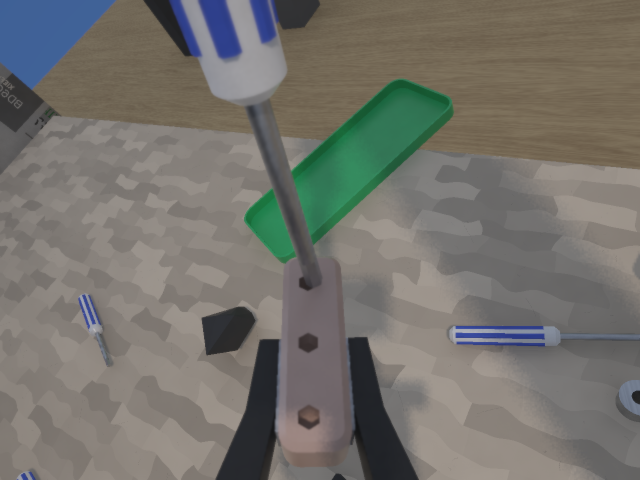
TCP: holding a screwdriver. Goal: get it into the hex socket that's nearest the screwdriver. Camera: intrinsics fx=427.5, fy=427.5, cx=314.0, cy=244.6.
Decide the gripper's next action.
Tilt the screwdriver's back end 10° right and 4° towards the camera, pivoting on its tip. Turn it 8° counterclockwise, as seen from its back end. Shift the screwdriver 1.9 mm left. Then push it straight in.
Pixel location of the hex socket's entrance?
(307, 282)
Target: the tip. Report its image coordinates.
(314, 281)
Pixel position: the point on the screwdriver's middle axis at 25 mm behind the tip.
(293, 216)
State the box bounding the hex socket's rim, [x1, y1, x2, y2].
[298, 274, 316, 290]
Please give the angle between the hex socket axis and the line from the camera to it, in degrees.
34
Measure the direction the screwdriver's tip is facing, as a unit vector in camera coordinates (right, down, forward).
[0.20, 0.66, 0.72]
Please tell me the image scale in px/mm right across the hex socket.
3.7
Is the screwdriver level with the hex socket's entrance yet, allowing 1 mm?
yes
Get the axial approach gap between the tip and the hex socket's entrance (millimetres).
0.5
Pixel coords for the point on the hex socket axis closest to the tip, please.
(307, 281)
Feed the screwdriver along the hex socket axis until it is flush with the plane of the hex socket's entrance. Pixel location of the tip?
(314, 282)
